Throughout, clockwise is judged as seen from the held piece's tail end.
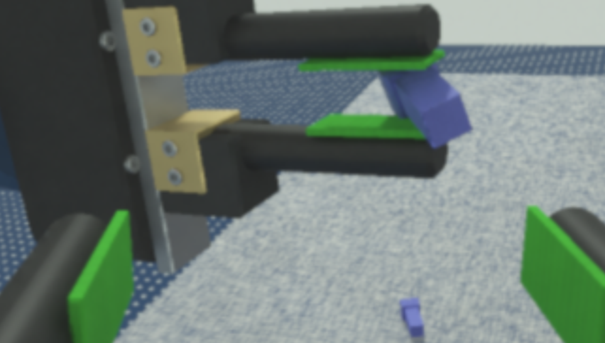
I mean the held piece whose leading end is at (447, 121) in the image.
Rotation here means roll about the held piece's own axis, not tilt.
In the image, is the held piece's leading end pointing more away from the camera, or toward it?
Toward
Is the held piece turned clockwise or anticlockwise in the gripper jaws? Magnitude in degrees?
18.4 deg clockwise
